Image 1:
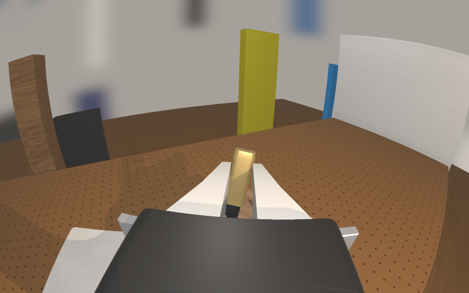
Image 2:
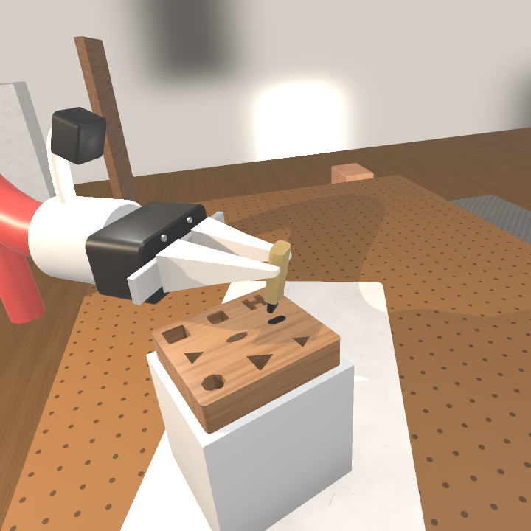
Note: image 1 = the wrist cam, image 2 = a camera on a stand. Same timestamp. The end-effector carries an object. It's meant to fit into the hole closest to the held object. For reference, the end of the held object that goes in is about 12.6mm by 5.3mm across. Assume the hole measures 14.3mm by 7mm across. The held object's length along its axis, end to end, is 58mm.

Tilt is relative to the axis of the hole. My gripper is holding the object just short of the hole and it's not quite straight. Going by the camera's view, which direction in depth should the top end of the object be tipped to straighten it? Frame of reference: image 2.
Away from the camera
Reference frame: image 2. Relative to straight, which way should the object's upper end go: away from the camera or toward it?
Its upper end should go away from the camera.
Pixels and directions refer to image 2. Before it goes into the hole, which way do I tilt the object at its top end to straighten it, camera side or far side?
Far side
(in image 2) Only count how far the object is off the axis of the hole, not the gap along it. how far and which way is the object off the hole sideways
2.6 mm left
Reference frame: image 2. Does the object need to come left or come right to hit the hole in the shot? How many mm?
Right, 2.6 mm
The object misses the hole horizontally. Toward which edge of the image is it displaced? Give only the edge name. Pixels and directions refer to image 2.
left
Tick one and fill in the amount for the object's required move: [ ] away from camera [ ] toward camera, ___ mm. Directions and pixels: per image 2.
Toward camera, 3.7 mm
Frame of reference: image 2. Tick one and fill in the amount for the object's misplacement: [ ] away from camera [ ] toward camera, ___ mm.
Away from camera, 3.7 mm
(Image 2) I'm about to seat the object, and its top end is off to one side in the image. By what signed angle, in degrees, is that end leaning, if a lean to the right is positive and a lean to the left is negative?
8.7°
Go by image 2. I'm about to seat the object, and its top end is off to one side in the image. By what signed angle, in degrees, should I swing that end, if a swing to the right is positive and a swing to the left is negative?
-8.7°
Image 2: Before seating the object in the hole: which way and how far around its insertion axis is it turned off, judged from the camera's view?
counterclockwise 30.7°
